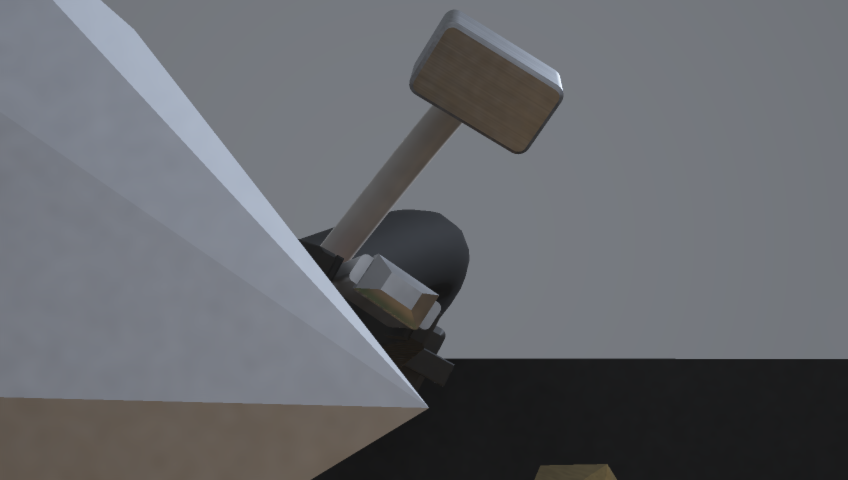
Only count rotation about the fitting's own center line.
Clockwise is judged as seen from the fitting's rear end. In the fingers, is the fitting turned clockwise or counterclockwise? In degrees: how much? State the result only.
Counterclockwise, 5 degrees

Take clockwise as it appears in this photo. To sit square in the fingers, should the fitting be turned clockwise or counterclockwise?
Counterclockwise

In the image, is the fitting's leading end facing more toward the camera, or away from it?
Toward

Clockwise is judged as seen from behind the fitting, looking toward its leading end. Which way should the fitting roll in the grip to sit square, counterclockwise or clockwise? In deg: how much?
Clockwise, 5 degrees
